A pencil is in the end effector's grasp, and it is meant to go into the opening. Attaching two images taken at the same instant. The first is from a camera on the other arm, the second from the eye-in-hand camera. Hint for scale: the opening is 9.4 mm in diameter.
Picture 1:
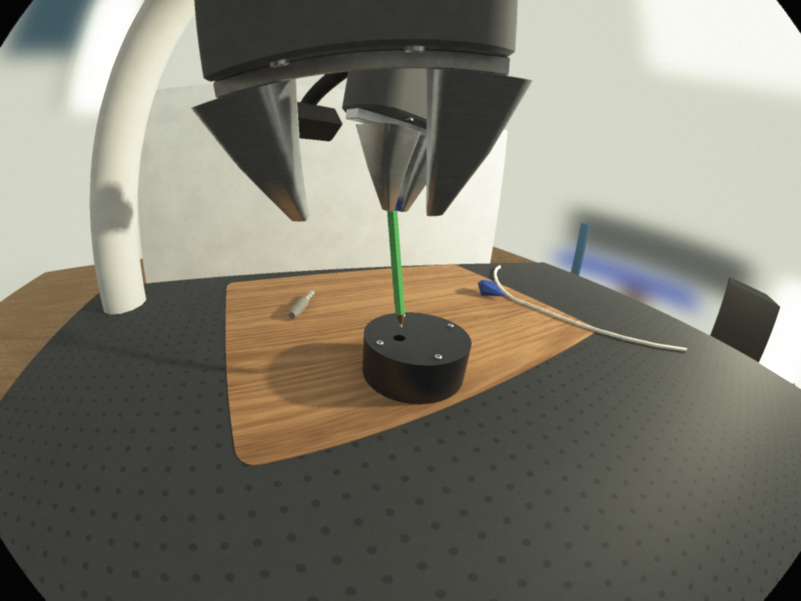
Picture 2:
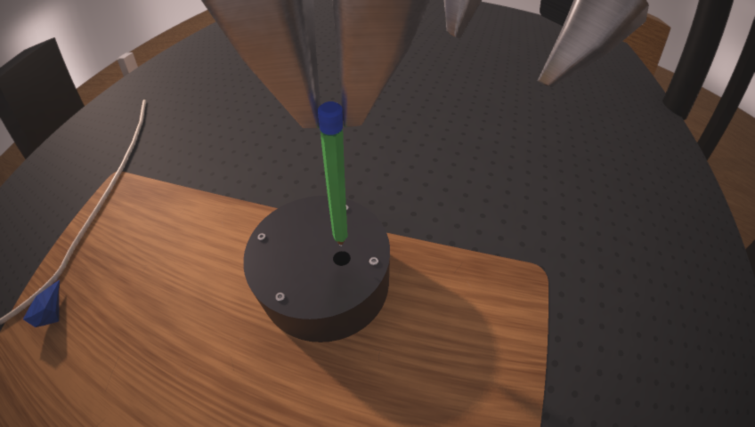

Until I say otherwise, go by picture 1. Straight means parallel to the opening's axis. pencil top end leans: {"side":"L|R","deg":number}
{"side":"L","deg":9}
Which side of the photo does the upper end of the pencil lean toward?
The left.
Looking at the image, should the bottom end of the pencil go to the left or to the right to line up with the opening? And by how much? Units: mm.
Left, 0.8 mm
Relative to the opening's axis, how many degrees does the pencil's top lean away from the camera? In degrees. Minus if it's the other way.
+4
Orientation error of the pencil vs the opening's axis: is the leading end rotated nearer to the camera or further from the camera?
Nearer
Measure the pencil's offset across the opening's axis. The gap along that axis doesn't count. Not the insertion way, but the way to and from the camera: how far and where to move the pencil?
1.3 mm farther from the camera
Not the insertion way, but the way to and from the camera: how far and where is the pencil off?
1.3 mm too close to the camera
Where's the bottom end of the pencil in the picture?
(401, 327)
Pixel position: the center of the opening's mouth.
(399, 337)
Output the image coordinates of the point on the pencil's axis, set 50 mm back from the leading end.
(395, 257)
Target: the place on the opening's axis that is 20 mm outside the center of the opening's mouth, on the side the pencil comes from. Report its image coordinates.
(401, 312)
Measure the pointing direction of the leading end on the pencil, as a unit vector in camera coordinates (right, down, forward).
[0.07, 0.96, 0.28]
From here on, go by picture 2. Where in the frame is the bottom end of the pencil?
(341, 245)
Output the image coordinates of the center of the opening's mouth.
(341, 258)
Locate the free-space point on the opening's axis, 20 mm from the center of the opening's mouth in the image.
(337, 235)
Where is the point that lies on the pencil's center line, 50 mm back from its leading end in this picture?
(335, 187)
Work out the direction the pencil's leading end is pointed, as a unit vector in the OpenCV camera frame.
[-0.05, 0.53, 0.85]
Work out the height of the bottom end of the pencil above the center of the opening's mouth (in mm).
9.4 mm
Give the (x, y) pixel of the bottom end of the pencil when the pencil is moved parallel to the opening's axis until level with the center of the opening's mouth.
(342, 256)
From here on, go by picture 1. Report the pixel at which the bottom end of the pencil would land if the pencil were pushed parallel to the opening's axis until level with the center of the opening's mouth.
(400, 338)
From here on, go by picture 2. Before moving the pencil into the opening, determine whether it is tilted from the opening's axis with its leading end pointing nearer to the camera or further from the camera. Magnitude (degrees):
Further, 10 degrees
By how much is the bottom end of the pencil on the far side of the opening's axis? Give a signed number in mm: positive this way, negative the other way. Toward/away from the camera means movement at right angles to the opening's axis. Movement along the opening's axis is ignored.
+1.3
